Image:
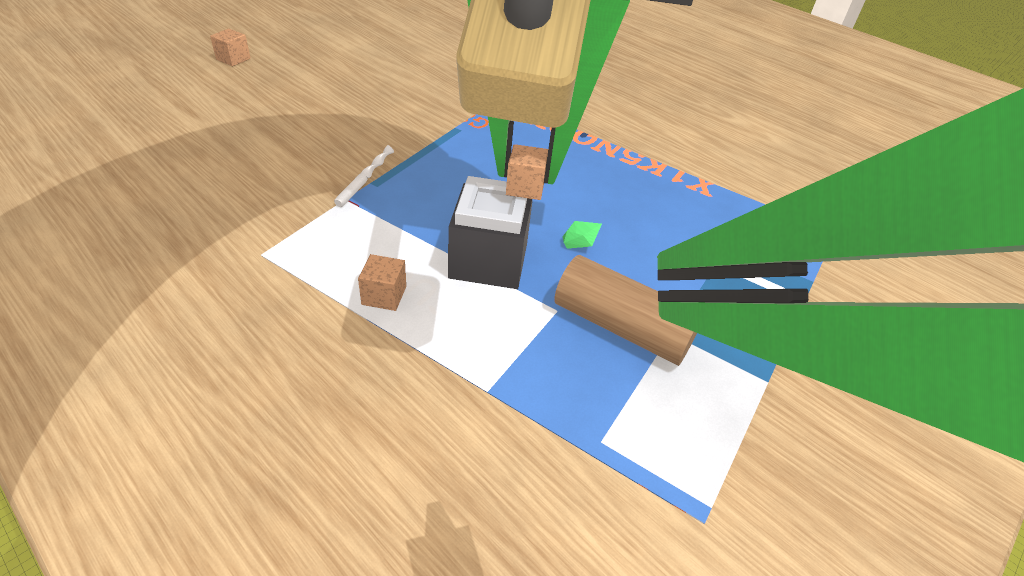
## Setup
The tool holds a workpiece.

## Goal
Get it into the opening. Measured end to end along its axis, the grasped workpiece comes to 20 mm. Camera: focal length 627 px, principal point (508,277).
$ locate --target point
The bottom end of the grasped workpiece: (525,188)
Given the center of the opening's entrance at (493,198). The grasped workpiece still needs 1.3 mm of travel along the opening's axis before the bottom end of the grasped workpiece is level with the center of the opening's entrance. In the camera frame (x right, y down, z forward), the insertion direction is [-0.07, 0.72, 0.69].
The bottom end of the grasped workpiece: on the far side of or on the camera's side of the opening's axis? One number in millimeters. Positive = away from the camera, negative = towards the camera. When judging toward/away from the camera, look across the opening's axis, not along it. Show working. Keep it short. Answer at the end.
Lower end at (525,188), opening at (493,198)
Gap along the axis ≈ 1.3 mm
Pushed straight in, it lands at (525,190)
Its miss has a component of 10.9 px away from the camera
Scale that way ≈ 1.12 px/mm
Offset = 10.9 / 1.12 = 9.7 mm
Answer: 9.7
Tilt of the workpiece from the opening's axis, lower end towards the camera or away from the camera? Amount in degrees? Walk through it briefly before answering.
Lower end at (525,188)
20 mm back along its center line: (528,156)
If it were straight, that would be at (528,156)
The difference has a component of 0.4 px away from the camera
At about 1.07 px/mm, that's 0.4 / 1.07 = 0.4 mm
Its rear end leans asin(0.4 / 20) = 1° that way, so its lower end points towards the camera
Answer: Towards, 1°
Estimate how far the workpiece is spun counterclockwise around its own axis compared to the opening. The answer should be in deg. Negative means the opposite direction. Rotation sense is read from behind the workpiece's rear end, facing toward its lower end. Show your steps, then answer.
Across its lower end, its midline runs from (509,185) to (541,190)
Matched to the opening, that would run from (509,185) to (541,190)
So it's rolled about 0°
Answer: 0
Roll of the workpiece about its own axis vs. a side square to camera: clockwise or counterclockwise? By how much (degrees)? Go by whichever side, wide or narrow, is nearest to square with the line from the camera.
Clockwise, 4°
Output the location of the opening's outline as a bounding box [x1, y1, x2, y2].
[471, 184, 514, 212]
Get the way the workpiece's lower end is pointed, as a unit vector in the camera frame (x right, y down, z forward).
[-0.07, 0.73, 0.68]
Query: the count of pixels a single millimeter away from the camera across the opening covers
1.1
